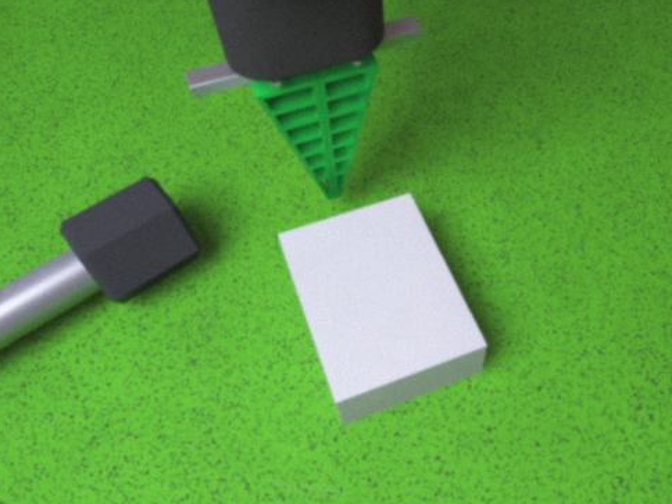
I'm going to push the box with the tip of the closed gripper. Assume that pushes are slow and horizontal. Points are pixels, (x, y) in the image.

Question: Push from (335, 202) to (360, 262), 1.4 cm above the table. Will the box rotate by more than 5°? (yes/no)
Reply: no
